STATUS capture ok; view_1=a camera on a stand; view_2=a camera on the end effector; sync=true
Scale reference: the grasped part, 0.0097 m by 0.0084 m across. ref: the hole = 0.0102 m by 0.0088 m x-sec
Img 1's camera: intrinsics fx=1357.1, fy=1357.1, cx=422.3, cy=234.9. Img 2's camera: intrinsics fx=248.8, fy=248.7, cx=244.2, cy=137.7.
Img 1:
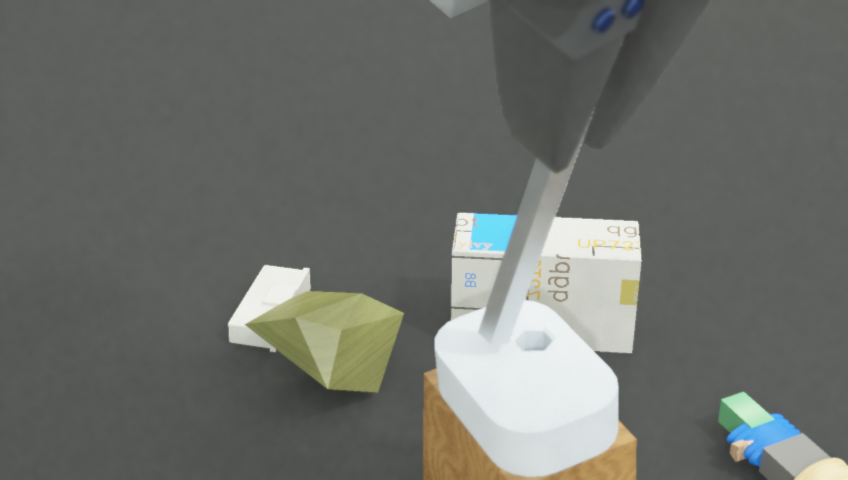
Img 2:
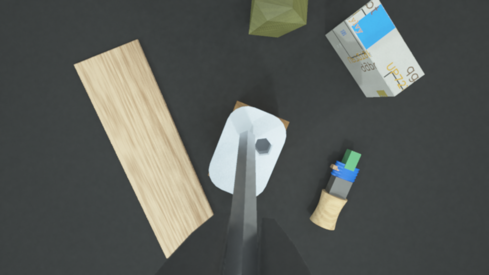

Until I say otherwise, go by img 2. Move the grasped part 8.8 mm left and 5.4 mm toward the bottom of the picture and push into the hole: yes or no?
No. That move goes the wrong way. Swing the grasped part's back end 20° toward the top of the picture, pivoting on its tip. Roll it 16° clockwise, as seen from its back end. Shift the grasped part 8.8 mm right and 5.4 mm toward the bottom of the picture. Then slide it straight in.

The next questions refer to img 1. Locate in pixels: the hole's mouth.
[533, 338]

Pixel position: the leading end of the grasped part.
[495, 332]

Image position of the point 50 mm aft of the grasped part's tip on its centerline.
[542, 198]

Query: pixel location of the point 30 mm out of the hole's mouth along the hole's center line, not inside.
[529, 244]

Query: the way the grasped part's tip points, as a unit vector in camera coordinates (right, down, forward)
[-0.18, 0.68, 0.71]

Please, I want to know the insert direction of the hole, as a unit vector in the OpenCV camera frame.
[0.08, 0.83, 0.56]

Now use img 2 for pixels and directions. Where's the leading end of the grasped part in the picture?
[247, 137]

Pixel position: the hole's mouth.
[262, 146]

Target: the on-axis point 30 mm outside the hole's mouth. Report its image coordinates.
[264, 155]

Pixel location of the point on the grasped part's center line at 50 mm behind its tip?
[244, 196]

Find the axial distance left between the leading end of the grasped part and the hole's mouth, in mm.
4.9 mm

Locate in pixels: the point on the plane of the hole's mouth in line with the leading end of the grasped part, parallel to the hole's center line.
[247, 136]

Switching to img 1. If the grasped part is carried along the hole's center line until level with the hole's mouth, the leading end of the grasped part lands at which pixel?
[496, 347]
